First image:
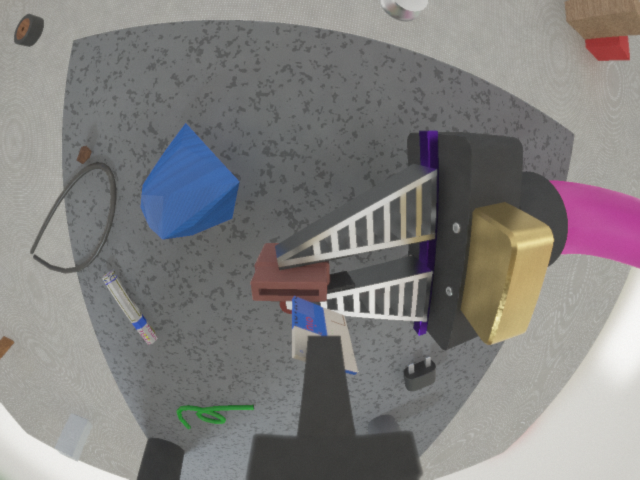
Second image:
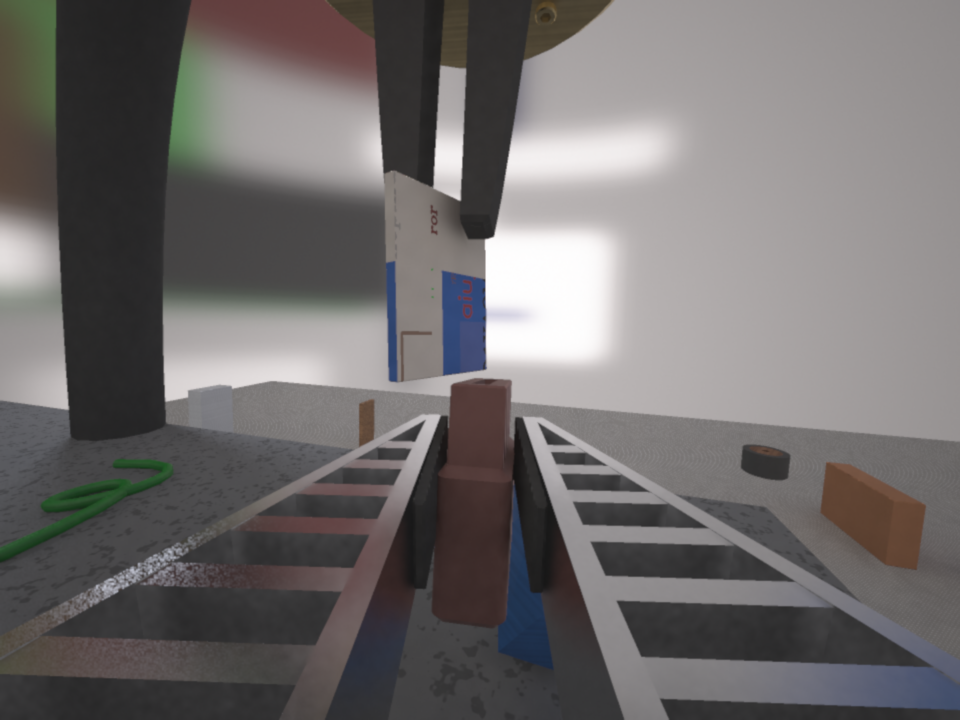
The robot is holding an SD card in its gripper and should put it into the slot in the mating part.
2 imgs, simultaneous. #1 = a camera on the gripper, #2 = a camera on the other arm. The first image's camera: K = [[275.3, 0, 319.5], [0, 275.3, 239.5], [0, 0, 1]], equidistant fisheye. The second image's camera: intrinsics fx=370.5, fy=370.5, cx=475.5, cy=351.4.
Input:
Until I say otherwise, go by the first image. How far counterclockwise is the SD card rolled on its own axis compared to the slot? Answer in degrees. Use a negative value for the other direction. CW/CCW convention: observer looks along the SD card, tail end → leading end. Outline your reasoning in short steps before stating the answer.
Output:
Across its leading end, its midline runs from (293, 297) to (343, 316)
Matched to the slot, that would run from (290, 308) to (347, 305)
So it's rolled about 29° clockwise
Final answer: -29
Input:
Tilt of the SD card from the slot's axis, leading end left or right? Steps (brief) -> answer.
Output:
Leading end at (318, 307)
10 mm back along its center line: (321, 323)
If it were straight, that would be at (318, 322)
The difference has a component of 2.3 px right
At about 2.57 px/mm, that's 2.3 / 2.57 = 0.9 mm
Its tail end leans asin(0.9 / 10) = 5° that way, so its leading end points left
Final answer: left
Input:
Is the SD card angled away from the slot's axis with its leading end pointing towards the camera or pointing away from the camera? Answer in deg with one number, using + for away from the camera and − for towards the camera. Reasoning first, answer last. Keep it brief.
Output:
Leading end at (318, 307)
10 mm back along its center line: (321, 323)
If it were straight, that would be at (318, 322)
The difference has a component of 0.7 px away from the camera
At about 1.98 px/mm, that's 0.7 / 1.98 = 0.4 mm
Its tail end leans asin(0.4 / 10) = 2° that way, so its leading end points towards the camera
Final answer: -2
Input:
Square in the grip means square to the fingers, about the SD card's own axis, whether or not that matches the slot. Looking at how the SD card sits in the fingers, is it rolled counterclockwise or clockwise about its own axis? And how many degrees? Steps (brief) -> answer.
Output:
Across its leading end, its midline runs from (293, 297) to (343, 316)
Square in the fingers, that would run from (290, 308) to (347, 306)
So it's rolled about 29° clockwise
Final answer: clockwise, 29°
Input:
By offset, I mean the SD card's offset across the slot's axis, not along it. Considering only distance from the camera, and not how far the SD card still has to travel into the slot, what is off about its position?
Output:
It is too far from the camera
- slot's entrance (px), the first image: (288, 292)
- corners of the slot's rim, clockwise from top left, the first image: (258, 288), (319, 289), (319, 296), (259, 295)
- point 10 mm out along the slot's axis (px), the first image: (285, 306)
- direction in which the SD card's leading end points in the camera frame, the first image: [-0.08, -0.41, 0.91]
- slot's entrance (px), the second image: (487, 381)
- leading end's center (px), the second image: (444, 375)
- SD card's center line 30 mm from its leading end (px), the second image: (441, 206)
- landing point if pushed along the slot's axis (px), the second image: (443, 382)
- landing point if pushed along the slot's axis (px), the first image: (318, 305)
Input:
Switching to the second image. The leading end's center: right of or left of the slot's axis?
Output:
left
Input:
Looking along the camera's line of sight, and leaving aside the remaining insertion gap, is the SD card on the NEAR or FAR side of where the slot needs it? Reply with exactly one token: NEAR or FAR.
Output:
NEAR
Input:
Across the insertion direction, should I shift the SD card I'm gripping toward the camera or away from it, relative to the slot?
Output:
I should shift it away from the camera.
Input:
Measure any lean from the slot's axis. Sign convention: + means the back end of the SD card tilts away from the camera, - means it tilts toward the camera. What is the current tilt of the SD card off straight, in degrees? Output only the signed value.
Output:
-4
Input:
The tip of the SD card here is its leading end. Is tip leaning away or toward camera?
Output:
away
